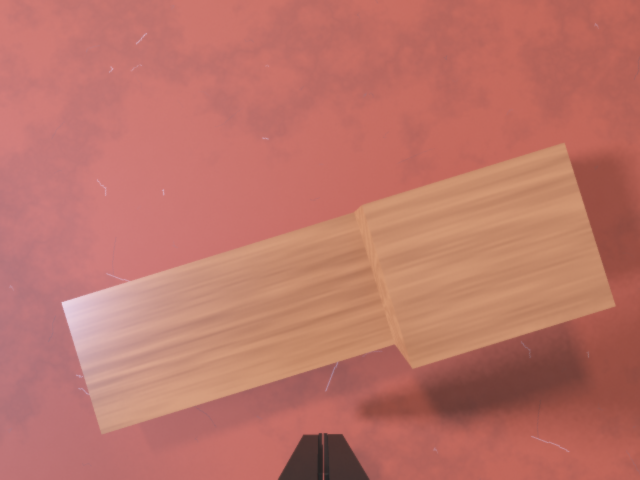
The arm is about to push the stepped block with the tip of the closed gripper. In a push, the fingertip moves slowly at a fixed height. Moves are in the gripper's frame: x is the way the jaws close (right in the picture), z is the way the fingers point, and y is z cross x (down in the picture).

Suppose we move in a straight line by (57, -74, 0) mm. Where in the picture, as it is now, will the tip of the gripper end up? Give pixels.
(510, 192)

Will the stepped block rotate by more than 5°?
Yes.

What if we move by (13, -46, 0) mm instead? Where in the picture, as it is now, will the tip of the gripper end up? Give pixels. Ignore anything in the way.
(364, 288)
